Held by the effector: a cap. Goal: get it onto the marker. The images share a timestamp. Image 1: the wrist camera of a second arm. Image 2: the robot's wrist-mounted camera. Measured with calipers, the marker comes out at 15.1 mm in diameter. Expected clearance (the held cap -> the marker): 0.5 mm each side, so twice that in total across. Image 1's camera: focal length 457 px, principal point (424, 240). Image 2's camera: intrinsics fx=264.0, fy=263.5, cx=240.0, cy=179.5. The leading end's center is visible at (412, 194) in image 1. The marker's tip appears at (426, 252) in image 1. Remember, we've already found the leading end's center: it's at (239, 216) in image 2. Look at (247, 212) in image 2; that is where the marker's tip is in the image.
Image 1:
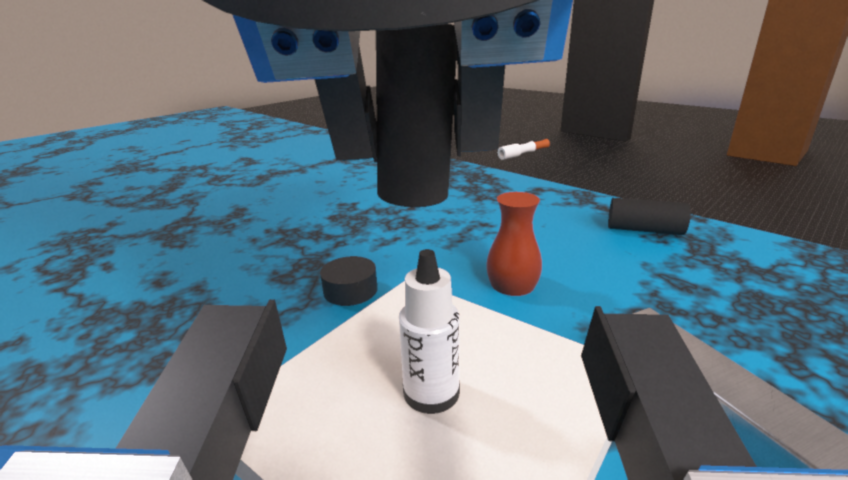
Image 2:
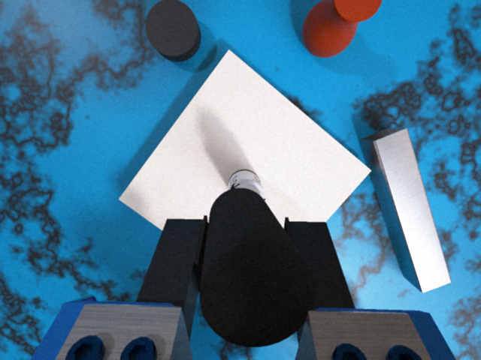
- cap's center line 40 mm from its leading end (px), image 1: (416, 39)
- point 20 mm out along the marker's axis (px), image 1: (424, 187)
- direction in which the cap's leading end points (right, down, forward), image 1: [-0.04, 0.90, 0.44]
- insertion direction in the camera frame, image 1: [0.03, 0.89, 0.45]
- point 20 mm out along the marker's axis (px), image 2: (250, 231)
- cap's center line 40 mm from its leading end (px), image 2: (255, 284)
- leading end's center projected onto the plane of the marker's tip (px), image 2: (239, 203)
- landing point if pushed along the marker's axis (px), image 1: (415, 247)
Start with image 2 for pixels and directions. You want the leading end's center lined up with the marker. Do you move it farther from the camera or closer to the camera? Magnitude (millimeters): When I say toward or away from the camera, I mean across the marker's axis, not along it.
farther, 4 mm
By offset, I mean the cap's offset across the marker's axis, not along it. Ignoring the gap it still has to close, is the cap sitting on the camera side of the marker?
Yes
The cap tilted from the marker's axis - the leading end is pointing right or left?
left
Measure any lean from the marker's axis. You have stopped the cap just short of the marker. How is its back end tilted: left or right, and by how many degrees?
Right, 3.9°
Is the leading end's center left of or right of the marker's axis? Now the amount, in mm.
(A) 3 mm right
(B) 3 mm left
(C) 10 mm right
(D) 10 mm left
B
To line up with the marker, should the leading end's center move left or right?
right
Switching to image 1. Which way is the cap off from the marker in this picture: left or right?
left
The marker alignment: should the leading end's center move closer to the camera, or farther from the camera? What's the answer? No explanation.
closer
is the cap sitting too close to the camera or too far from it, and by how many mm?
too far from the camera, 4 mm
